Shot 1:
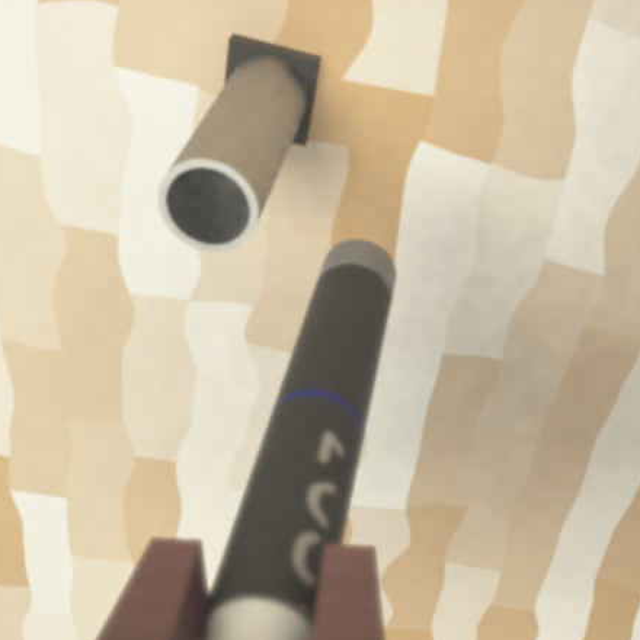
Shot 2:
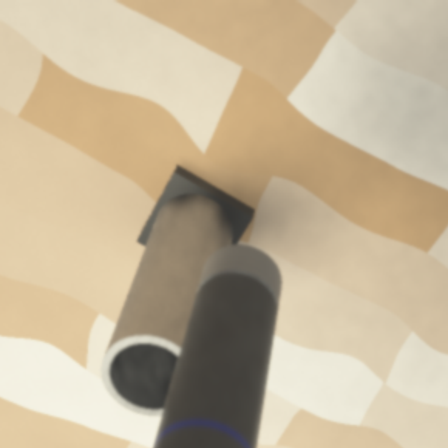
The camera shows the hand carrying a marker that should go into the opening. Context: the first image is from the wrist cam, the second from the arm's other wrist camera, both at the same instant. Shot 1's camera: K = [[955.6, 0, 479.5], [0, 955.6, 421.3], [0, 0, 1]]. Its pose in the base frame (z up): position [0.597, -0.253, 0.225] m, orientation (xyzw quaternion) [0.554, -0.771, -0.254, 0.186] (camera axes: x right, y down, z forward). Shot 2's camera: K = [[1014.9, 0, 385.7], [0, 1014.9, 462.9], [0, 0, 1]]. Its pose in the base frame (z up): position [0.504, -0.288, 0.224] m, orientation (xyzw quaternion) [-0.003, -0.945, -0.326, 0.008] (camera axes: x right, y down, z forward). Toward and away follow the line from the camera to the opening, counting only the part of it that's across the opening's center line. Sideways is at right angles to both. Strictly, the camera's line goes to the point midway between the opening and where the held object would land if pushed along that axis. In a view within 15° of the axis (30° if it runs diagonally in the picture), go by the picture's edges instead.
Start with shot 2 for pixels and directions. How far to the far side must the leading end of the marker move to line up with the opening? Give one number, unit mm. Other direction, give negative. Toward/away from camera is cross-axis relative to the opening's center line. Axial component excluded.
+26
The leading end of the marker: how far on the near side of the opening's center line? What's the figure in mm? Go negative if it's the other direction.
+26
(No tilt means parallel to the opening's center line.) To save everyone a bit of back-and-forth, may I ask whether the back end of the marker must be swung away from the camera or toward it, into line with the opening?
Toward
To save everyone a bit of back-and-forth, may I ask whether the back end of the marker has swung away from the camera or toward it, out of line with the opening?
Away
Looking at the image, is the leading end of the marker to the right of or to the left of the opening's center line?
Right
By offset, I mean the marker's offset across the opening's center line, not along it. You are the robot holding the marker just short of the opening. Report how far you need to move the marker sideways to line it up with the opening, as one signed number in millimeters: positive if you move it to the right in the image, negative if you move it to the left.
-11 mm
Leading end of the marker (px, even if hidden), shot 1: (360,270)
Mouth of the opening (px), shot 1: (208,207)
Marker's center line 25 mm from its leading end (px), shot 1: (340,342)
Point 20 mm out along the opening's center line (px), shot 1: (180,259)
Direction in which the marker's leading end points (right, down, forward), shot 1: [0.02, -0.59, 0.81]
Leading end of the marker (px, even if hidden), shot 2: (243,277)
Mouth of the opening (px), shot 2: (149,377)
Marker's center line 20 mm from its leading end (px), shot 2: (229,342)
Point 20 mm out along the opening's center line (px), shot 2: (129,442)
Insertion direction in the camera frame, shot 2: [-0.02, -0.62, 0.79]
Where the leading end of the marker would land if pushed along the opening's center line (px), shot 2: (244,271)
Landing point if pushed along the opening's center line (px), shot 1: (361,264)
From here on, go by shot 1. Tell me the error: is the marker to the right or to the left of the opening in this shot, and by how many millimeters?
To the right, 29 millimeters
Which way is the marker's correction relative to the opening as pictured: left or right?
Left
